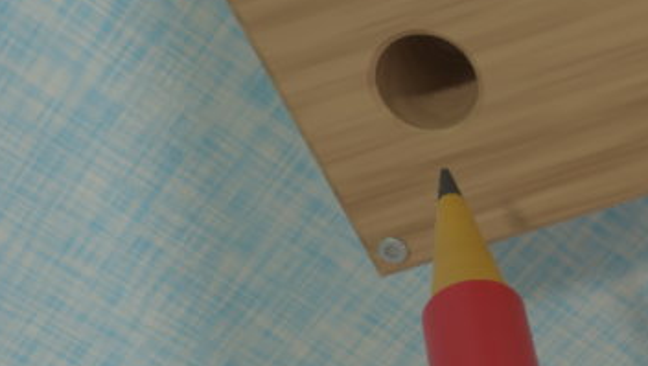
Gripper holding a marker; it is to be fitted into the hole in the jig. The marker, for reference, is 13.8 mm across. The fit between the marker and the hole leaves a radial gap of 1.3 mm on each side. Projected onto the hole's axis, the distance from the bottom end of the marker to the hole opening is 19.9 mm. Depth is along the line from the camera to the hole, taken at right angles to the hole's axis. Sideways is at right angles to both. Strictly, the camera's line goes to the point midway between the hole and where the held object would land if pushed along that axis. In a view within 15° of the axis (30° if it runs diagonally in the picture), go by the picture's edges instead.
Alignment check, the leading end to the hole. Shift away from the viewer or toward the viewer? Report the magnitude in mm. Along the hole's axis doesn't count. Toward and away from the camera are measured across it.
3 mm toward

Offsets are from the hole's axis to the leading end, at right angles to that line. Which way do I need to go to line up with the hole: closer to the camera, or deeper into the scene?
Closer to the camera.

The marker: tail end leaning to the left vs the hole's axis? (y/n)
No

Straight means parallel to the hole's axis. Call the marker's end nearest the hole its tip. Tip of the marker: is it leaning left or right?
Left.

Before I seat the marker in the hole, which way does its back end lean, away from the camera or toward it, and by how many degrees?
Away from the camera, by 7 degrees.
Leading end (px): (444, 171)
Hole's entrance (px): (426, 85)
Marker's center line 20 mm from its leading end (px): (462, 258)
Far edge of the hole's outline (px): (408, 126)
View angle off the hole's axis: 22 degrees
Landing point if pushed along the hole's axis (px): (463, 123)
